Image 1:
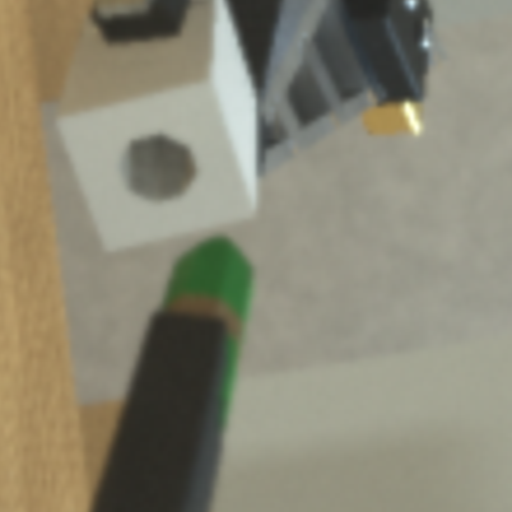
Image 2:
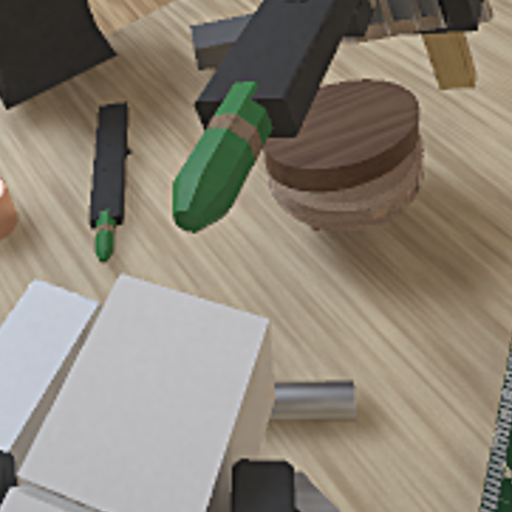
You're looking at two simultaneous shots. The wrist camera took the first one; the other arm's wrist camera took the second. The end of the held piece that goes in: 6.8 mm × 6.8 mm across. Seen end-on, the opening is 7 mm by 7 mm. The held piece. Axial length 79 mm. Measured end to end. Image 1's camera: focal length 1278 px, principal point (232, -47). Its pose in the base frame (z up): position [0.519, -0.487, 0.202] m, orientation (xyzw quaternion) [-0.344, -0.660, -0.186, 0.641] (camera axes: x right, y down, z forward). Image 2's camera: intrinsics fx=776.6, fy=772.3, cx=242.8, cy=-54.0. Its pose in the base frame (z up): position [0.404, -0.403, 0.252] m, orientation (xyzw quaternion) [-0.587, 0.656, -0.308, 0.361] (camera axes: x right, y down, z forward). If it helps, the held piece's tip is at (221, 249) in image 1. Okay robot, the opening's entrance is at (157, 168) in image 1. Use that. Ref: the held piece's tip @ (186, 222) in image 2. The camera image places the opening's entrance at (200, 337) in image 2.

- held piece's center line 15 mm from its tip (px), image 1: (192, 364)
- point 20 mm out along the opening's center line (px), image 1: (140, 302)
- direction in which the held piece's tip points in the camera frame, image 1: [0.14, -0.38, 0.92]
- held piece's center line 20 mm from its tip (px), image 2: (253, 103)
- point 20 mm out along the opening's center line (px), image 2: (263, 177)
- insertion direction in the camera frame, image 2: [-0.33, 0.57, -0.75]
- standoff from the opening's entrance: 8.6 mm
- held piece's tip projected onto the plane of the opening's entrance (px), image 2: (151, 296)
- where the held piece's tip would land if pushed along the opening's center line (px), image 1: (222, 196)

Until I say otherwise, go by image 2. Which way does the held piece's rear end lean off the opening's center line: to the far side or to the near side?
far side

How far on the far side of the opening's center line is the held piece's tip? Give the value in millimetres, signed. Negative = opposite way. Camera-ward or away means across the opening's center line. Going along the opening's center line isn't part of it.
-3.4

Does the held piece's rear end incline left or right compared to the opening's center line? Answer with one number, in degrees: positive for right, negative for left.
4

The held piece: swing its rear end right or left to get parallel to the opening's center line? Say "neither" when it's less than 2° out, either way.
left

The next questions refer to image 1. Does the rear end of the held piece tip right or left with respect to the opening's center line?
left

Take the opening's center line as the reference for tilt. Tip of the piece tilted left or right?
Right
